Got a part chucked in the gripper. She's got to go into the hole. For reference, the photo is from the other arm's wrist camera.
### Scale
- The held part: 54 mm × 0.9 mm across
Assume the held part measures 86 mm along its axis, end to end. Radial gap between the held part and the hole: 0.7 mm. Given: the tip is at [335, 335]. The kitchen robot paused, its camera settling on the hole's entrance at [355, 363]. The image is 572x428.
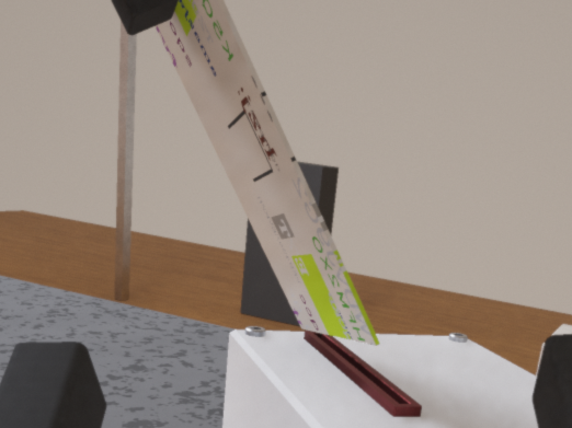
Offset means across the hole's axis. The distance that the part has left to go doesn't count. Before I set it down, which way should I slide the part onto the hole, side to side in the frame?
Right
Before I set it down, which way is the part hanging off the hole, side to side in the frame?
Left
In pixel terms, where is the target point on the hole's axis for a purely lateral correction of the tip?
[358, 336]
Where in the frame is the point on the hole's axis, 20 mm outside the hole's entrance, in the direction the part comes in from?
[366, 277]
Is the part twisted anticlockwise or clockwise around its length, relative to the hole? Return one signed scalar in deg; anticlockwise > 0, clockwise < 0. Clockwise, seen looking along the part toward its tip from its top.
0
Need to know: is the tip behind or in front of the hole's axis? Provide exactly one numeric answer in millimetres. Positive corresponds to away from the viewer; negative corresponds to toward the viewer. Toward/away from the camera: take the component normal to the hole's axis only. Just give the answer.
-2.4
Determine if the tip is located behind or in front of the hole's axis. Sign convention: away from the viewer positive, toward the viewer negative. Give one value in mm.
-2.4
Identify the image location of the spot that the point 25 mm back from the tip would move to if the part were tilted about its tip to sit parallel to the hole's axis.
[349, 222]
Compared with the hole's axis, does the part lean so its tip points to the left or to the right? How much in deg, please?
31 degrees right
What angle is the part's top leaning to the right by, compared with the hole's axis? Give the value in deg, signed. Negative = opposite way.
-31
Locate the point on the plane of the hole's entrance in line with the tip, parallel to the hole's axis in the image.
[332, 363]
